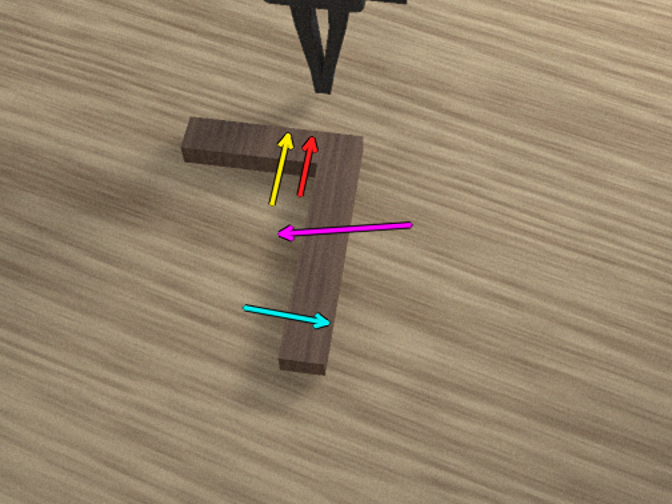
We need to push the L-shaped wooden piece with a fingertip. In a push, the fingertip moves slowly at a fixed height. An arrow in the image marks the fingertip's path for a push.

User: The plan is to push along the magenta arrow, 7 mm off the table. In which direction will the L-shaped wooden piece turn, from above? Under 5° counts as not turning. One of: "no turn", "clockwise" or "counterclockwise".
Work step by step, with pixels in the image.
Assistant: The push goes from [409, 225] to [280, 233].
In the image, it goes mostly left.
The center of mass is at [298, 208].
The push's line passes below the center of mass.
Pushing left, below the center of mass, turns it clockwise.
Answer: clockwise
